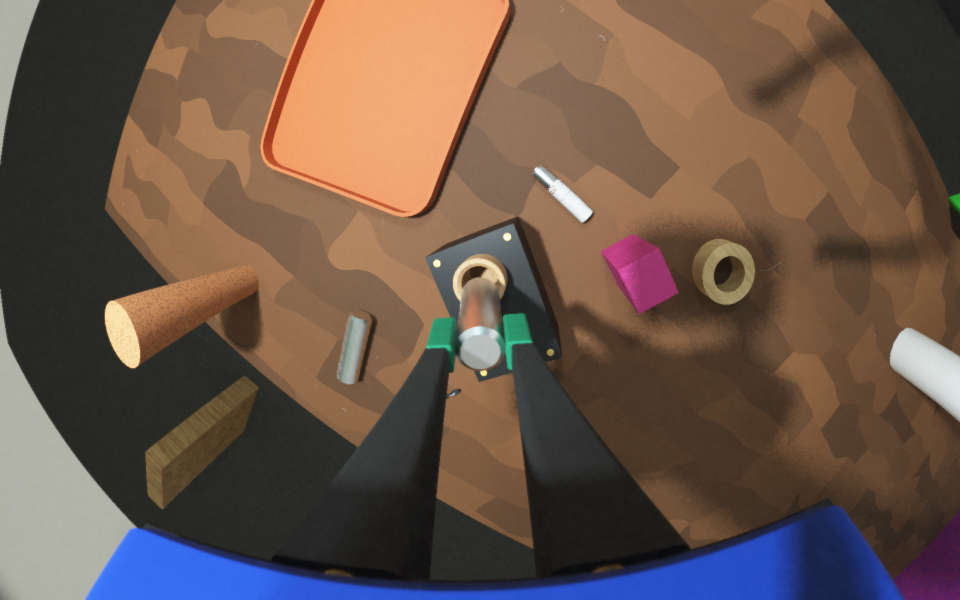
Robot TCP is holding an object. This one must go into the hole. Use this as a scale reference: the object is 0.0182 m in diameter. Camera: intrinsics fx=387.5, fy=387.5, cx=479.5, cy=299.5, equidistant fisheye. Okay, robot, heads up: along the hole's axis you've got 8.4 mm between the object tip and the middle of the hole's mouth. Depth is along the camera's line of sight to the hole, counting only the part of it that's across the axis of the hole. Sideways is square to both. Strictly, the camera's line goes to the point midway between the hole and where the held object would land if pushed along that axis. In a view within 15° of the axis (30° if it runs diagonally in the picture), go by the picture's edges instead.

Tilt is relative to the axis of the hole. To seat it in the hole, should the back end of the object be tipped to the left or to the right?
left
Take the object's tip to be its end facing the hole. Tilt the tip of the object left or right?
Right
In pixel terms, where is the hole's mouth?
(478, 284)
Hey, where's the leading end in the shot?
(480, 293)
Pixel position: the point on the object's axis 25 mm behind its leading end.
(480, 313)
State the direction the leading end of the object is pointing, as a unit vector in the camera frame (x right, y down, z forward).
[0.00, -0.37, 0.93]
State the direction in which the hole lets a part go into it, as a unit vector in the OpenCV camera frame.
[0.14, -0.29, 0.95]
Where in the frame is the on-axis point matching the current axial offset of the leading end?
(476, 289)
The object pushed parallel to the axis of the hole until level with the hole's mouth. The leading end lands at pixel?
(482, 289)
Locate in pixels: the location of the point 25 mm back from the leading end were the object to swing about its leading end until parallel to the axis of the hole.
(471, 309)
